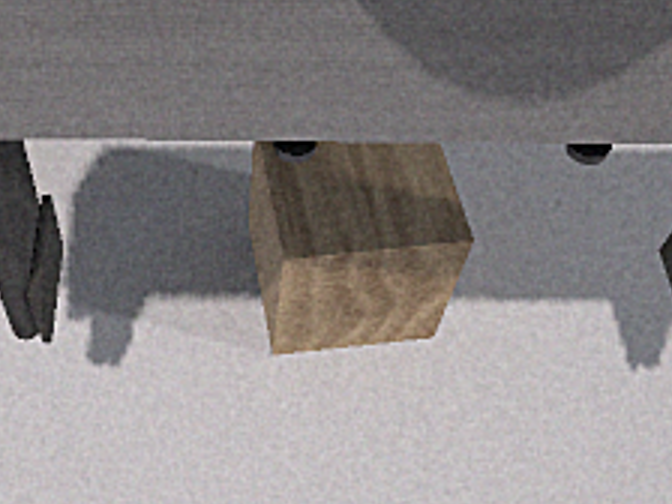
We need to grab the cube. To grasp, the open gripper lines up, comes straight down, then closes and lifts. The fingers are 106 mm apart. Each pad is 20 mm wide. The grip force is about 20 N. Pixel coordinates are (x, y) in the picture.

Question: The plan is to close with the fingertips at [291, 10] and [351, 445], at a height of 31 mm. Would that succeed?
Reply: Yes
